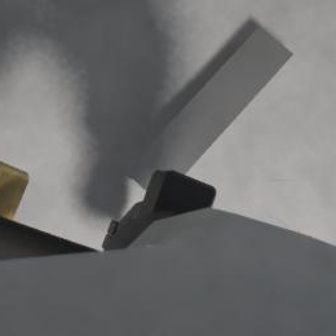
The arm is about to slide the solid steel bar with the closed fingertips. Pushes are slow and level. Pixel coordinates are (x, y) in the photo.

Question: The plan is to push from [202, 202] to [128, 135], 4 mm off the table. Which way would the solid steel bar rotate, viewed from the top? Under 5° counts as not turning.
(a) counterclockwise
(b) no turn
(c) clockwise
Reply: c
